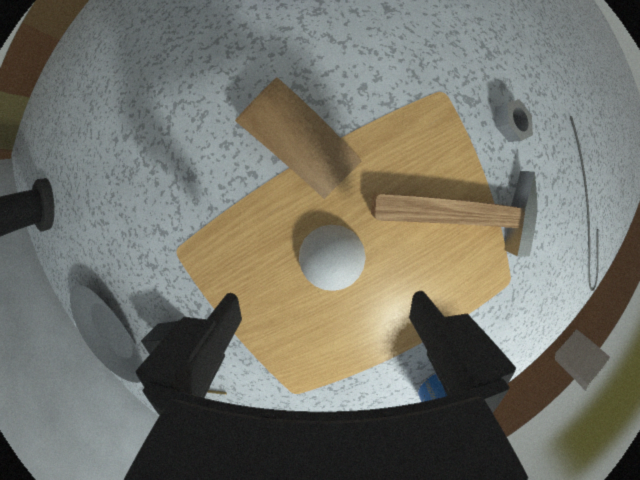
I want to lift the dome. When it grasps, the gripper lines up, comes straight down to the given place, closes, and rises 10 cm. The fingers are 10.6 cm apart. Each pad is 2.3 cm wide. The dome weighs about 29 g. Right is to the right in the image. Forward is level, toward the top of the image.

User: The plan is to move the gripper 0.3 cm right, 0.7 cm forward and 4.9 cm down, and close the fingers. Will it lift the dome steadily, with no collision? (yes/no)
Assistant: no
